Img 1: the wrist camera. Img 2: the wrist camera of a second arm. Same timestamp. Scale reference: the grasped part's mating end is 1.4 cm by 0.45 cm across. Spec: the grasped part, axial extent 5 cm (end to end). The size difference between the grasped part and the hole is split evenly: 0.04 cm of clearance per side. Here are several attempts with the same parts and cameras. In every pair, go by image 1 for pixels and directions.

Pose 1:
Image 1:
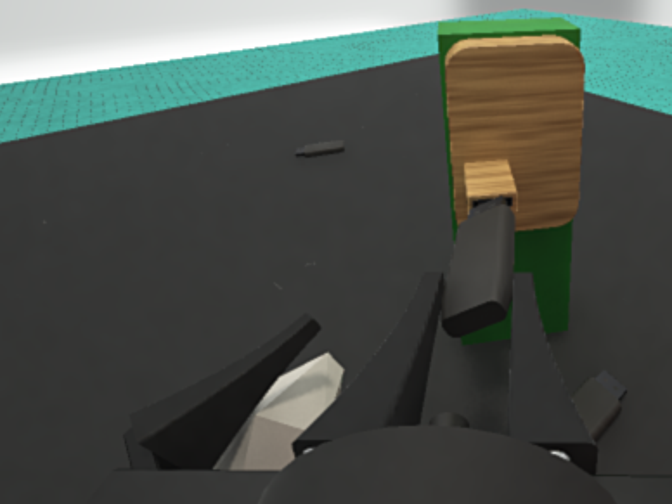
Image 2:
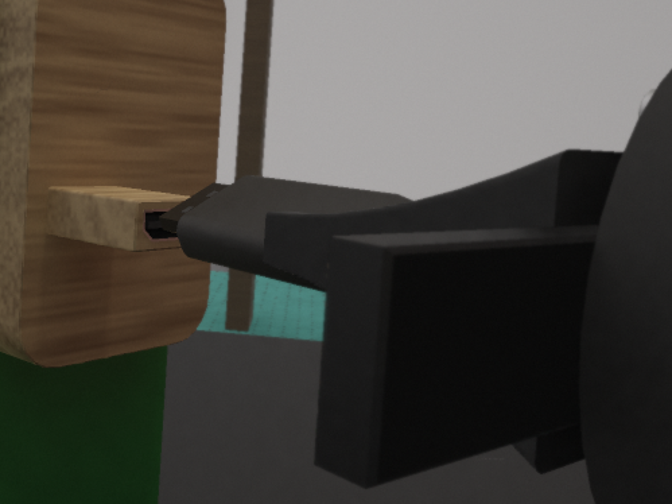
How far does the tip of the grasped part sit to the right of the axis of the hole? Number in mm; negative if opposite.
-1.7

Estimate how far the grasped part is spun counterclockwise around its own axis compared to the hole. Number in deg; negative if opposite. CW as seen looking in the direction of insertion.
27.4

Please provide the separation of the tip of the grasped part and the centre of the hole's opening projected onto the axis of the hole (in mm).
6.3

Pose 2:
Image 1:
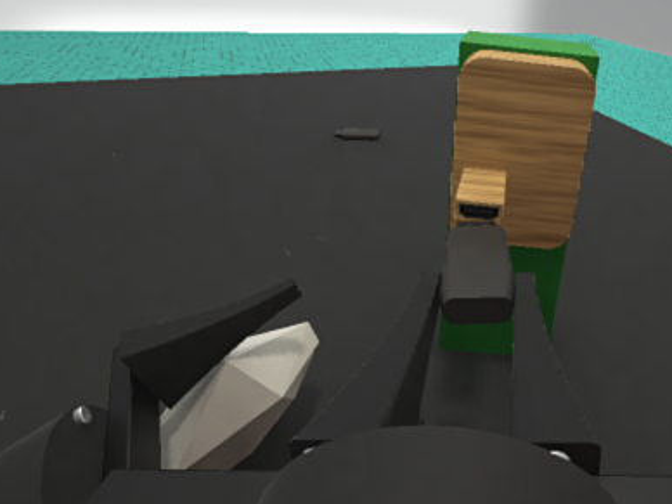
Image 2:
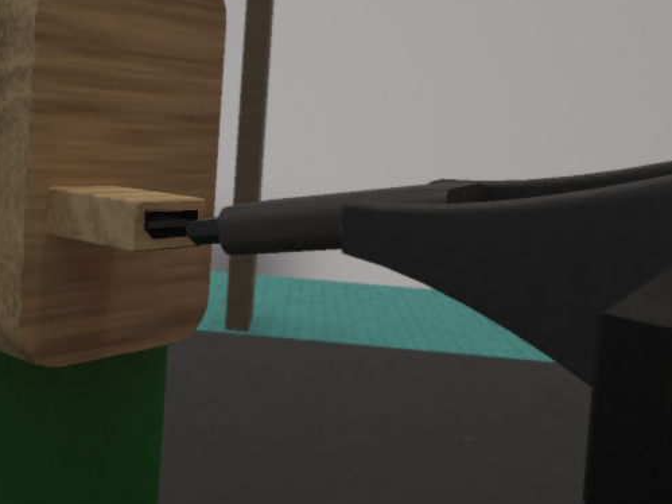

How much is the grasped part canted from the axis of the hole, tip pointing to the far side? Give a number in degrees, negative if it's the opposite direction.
11.0

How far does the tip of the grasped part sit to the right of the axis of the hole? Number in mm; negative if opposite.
0.0

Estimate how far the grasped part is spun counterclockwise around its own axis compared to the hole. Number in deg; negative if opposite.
3.6

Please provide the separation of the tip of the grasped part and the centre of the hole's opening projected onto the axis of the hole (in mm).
9.6

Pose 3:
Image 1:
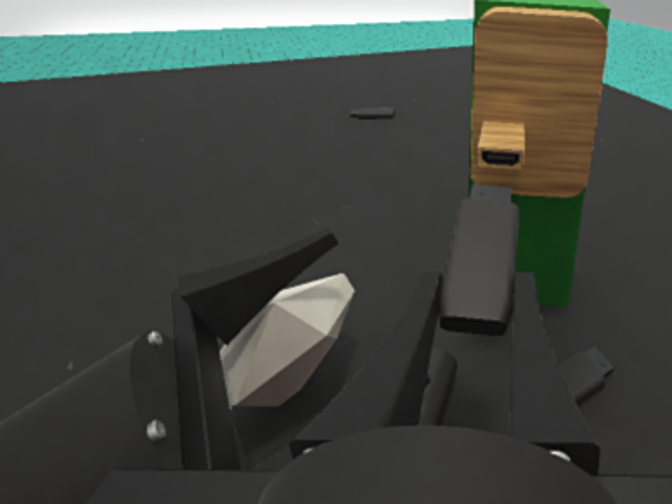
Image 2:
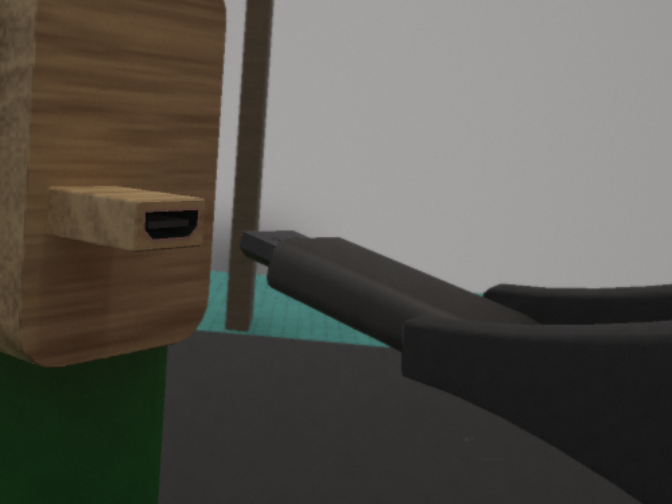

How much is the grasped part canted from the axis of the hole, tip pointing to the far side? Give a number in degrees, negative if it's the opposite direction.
-11.8

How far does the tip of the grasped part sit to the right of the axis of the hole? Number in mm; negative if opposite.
-1.9

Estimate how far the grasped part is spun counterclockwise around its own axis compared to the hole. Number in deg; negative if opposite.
-1.8

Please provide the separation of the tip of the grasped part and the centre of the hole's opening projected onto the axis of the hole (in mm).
24.5
